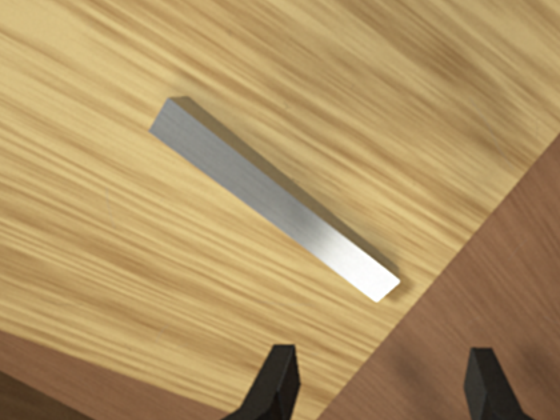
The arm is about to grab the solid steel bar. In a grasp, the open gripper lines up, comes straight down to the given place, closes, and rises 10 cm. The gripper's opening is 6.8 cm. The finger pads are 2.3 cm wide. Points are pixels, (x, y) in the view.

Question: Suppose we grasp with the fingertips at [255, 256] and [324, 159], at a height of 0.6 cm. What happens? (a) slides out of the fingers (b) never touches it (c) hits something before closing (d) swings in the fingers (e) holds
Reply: e
